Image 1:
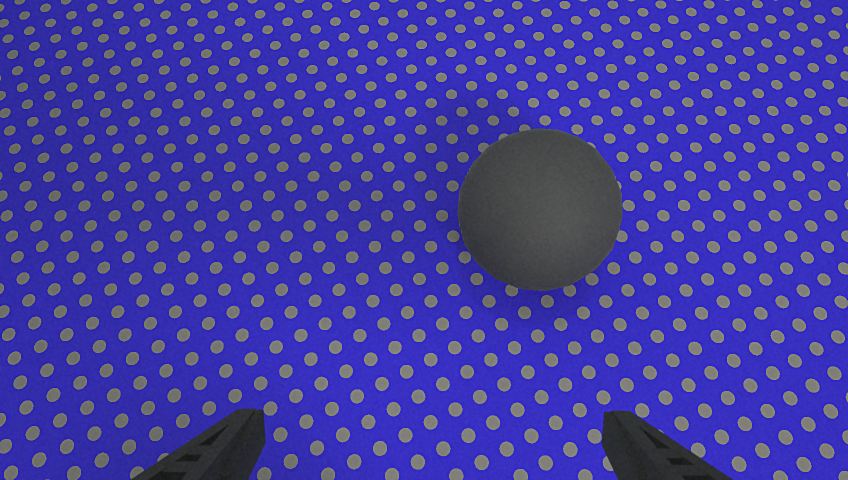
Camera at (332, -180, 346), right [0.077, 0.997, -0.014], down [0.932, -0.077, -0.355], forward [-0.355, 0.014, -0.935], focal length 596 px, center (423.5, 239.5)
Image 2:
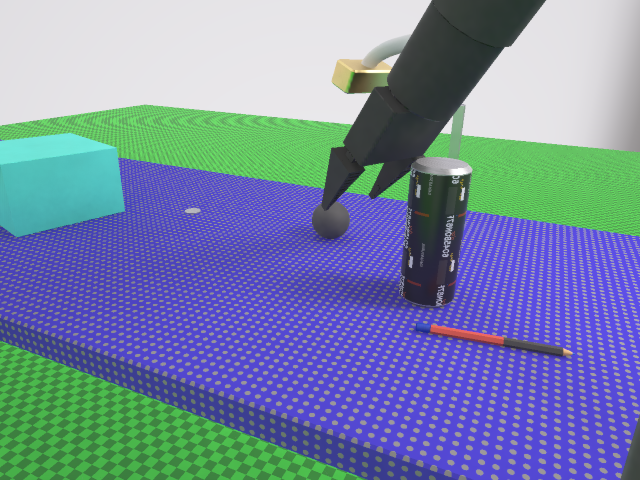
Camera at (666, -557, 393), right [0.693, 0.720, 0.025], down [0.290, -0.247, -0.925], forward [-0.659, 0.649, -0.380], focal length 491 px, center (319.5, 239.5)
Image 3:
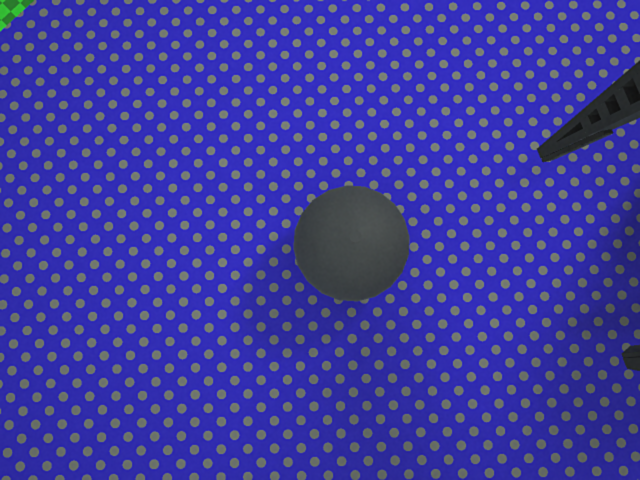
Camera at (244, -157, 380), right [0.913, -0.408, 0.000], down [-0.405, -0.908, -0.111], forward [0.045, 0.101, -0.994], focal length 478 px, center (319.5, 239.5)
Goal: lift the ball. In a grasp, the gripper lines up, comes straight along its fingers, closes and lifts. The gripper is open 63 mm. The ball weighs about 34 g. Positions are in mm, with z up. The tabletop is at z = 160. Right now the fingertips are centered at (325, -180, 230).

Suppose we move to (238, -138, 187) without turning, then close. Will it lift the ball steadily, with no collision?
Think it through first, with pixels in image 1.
Open fingertips: (441, 127) and (647, 126)
Their height above the table: 27 mm
Way in: clear.
The fingers overlap it by 25 mm from their tips.
They meet a corner or a slope.
That's too steep for friction to hold.
Answer: No
